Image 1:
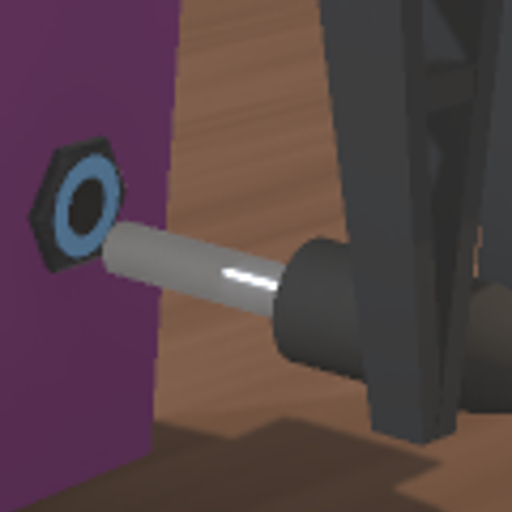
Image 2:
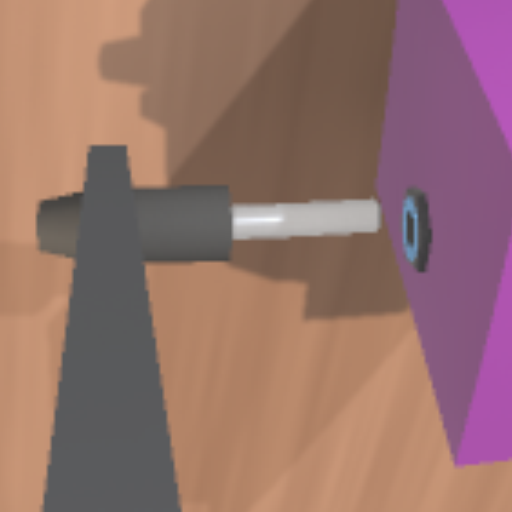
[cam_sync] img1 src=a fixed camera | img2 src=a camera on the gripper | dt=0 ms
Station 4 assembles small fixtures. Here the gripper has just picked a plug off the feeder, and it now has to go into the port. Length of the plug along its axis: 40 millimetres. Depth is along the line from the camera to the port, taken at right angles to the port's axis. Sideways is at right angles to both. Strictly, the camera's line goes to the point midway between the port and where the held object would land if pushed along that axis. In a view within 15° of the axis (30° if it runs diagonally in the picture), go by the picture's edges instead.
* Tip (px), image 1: (113, 245)
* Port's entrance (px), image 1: (86, 206)
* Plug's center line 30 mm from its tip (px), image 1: (446, 338)
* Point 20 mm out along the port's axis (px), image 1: (301, 265)
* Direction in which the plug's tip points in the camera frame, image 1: [-0.84, -0.12, 0.53]
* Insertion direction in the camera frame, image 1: [-0.84, -0.12, 0.53]
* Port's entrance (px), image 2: (410, 229)
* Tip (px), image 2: (379, 214)
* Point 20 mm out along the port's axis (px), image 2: (241, 239)
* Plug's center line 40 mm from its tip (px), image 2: (39, 226)
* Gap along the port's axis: 3.5 mm
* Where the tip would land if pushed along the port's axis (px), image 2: (407, 212)
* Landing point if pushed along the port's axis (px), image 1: (77, 235)
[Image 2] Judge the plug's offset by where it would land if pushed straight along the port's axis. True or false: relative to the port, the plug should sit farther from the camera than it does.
False
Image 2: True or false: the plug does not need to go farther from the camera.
True
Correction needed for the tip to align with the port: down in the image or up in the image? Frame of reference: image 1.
Up
